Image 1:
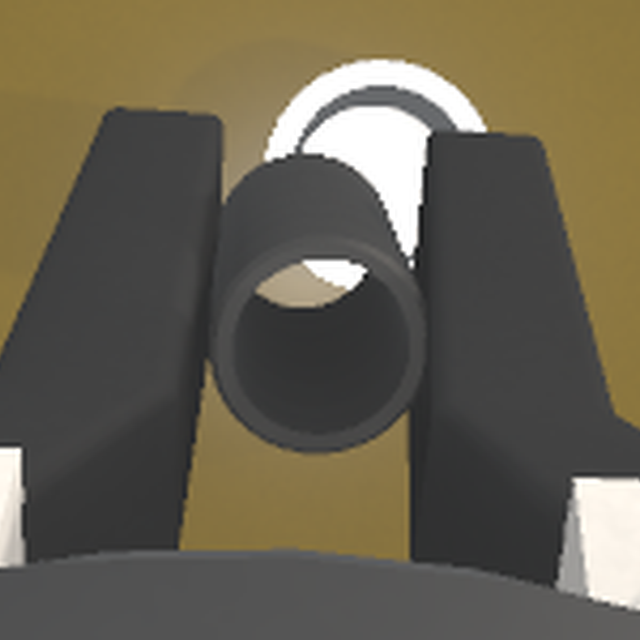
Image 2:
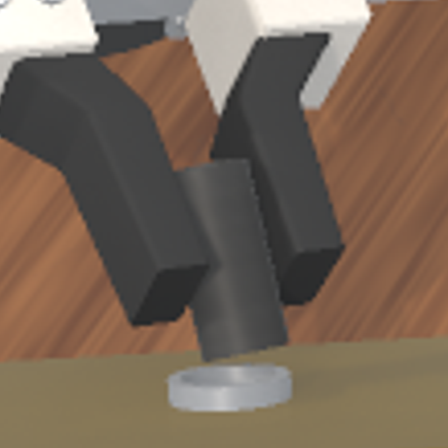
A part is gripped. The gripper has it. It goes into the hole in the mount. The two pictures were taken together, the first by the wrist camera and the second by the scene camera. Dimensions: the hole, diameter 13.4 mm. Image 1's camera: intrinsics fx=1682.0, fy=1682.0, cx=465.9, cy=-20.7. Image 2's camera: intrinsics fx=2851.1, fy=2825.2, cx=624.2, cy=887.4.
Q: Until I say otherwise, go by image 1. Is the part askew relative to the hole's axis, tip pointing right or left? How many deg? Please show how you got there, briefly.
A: Tip at [303, 239]
20 mm back along its center line: [316, 315]
If it were straight, that would be at [301, 237]
The difference has a component of 16.3 px right
At about 16.51 px/mm, that's 16.3 / 16.51 = 1.0 mm
Its tail end leans asin(1.0 / 20) = 3° that way, so its tip points left
Answer: Left, 3°

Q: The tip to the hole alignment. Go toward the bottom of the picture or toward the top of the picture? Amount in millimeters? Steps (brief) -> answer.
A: Tip at [303, 239], hole at [381, 175]
Gap along the axis ≈ 1.7 mm
Pushed straight in, it lands at [304, 239]
Its miss has a component of 64.3 px toward the bottom of the picture
Scale that way ≈ 13.66 px/mm
Offset = 64.3 / 13.66 = 4.7 mm
Answer: Up, 4.7 mm

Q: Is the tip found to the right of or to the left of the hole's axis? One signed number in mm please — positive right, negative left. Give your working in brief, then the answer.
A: Tip at [303, 239], hole at [381, 175]
Gap along the axis ≈ 1.7 mm
Pushed straight in, it lands at [304, 239]
Its miss has a component of 76.3 px left
Scale that way ≈ 13.57 px/mm
Offset = 76.3 / 13.57 = 5.6 mm
Answer: -5.6

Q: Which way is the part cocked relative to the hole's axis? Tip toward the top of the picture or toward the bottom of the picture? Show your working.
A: Tip at [303, 239]
20 mm back along its center line: [316, 315]
If it were straight, that would be at [301, 237]
The difference has a component of 77.7 px toward the bottom of the picture
At about 16.7 px/mm, that's 77.7 / 16.7 = 4.7 mm
Its tail end leans asin(4.7 / 20) = 14° that way, so its tip points toward the top of the picture
Answer: Up
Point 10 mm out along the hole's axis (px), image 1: [386, 169]
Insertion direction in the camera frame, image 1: [-0.09, 0.16, 0.98]
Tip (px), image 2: [247, 353]
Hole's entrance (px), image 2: [228, 375]
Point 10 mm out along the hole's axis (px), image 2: [222, 304]
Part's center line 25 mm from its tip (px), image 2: [205, 178]
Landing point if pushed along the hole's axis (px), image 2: [248, 365]

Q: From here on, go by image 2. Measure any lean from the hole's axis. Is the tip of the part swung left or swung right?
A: It's swung right.

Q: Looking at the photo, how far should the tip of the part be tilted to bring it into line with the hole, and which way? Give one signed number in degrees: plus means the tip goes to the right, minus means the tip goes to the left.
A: -9°
